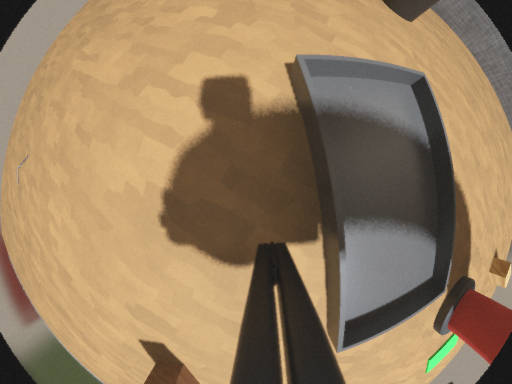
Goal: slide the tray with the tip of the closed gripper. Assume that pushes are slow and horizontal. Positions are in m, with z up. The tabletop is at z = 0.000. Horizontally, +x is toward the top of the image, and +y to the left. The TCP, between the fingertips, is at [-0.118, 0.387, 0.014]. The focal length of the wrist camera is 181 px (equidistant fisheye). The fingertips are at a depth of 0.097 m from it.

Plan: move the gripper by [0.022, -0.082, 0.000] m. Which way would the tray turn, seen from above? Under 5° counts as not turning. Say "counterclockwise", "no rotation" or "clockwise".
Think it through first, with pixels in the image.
The push goes from [271, 253] to [392, 211].
In the image, it goes mostly right.
The center of mass is at [399, 202]. Projected to the push's height, it's at [406, 202].
The push's line passes through the center of mass.
Pushing right, through the center of mass, slides it with almost no turn.
Answer: no rotation

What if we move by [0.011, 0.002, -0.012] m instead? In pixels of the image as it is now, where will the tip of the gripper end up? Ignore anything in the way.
[266, 229]
